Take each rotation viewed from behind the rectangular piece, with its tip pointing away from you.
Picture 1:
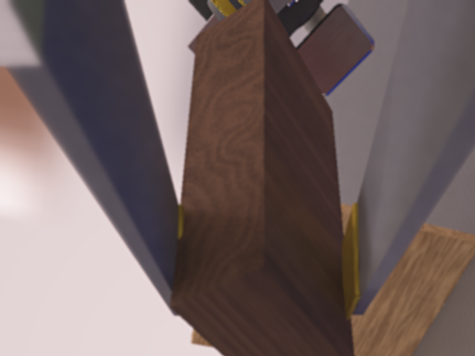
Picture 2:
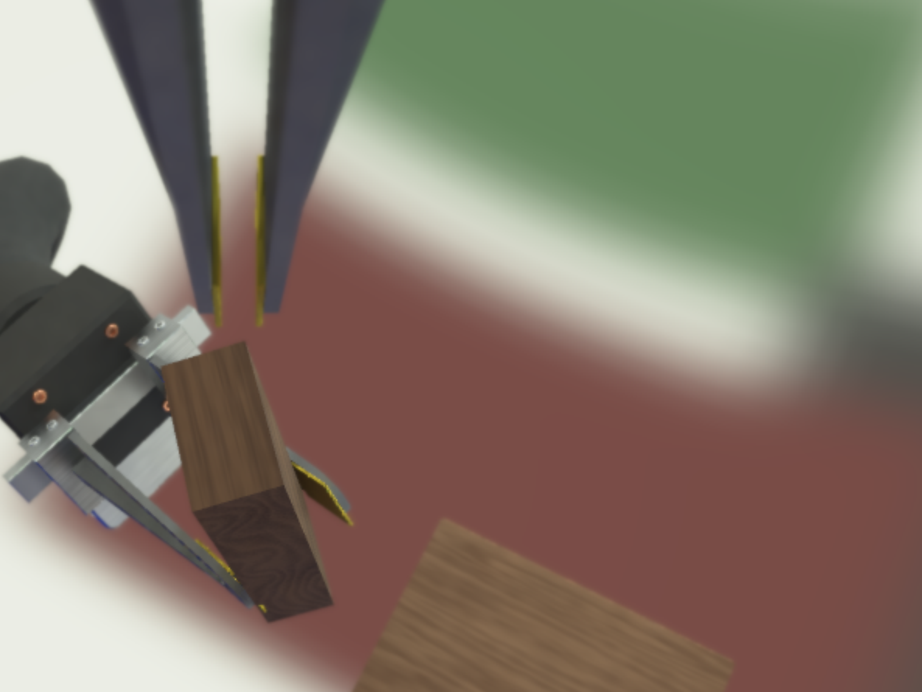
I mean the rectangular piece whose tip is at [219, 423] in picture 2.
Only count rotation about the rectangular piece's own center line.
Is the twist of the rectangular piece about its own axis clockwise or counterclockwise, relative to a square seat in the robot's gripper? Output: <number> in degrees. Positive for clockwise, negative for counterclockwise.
-31
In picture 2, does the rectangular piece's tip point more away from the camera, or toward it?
Toward
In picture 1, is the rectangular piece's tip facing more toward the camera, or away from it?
Away
